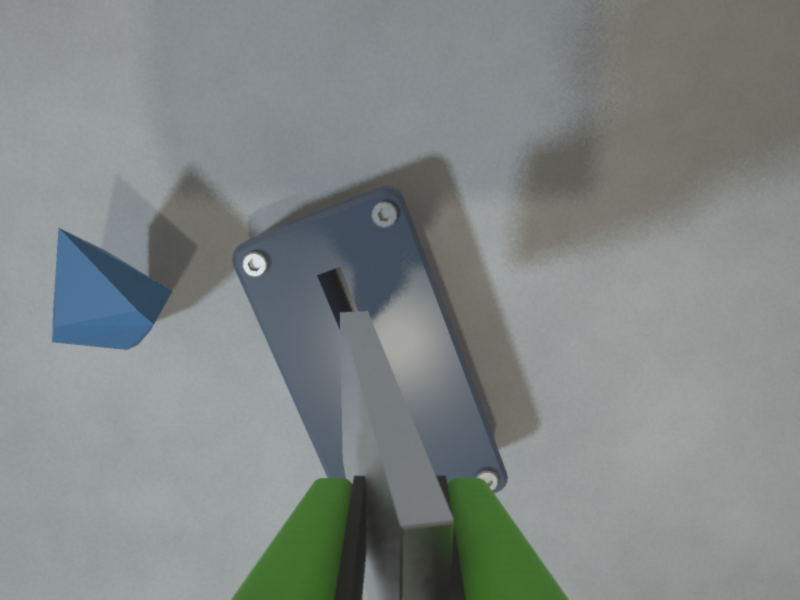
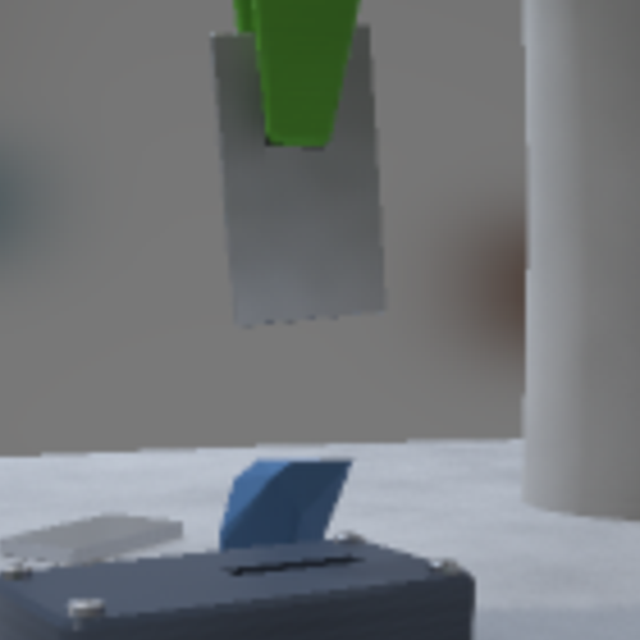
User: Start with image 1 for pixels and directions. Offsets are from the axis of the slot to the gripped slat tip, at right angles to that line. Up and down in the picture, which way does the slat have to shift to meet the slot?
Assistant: Down
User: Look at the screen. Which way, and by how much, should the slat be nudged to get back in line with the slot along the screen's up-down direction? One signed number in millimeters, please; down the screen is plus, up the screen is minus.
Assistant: +1 mm
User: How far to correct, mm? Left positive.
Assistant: 4 mm
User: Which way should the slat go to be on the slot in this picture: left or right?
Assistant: left
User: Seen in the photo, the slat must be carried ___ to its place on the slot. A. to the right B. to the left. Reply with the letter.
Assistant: B
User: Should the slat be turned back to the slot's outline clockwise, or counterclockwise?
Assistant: counterclockwise
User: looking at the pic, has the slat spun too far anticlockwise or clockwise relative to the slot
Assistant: clockwise
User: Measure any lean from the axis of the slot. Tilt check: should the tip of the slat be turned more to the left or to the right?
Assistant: right
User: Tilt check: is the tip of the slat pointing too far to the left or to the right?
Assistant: left
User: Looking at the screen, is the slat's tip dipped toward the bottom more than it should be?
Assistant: No
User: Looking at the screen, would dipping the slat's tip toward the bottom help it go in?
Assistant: Yes
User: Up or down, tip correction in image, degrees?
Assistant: Down 6°
